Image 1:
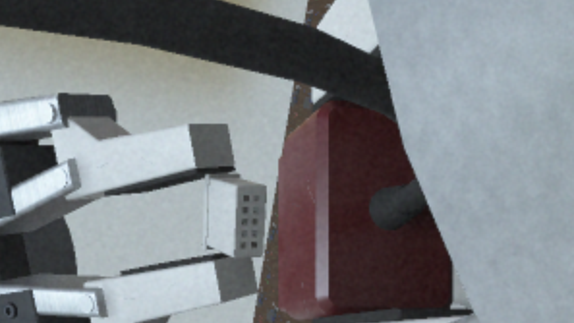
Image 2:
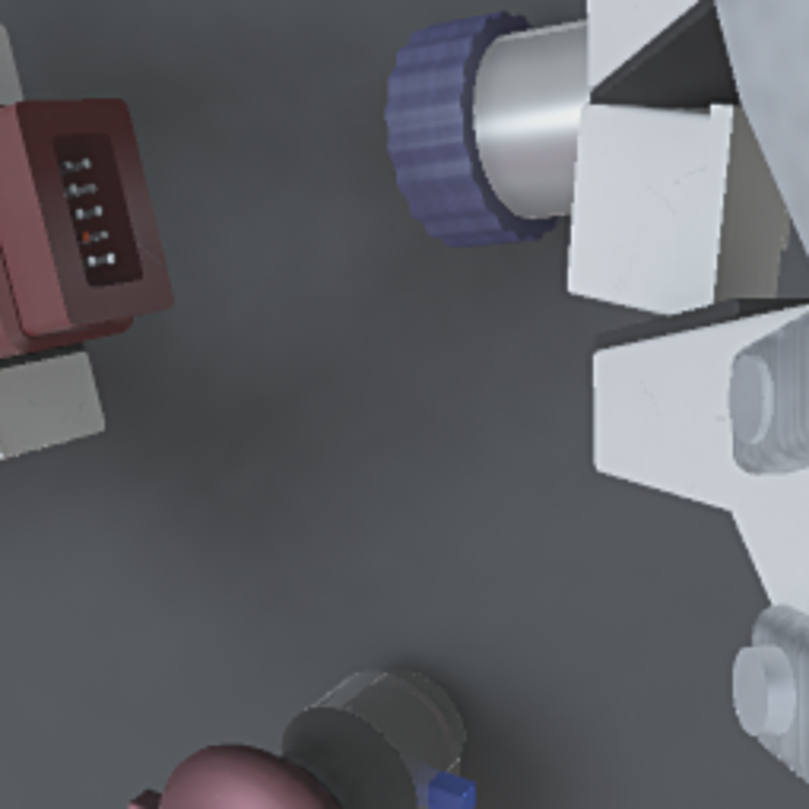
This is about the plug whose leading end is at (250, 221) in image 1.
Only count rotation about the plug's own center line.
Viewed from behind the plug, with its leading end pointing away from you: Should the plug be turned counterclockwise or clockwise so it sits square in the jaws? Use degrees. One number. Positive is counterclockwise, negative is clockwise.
-8
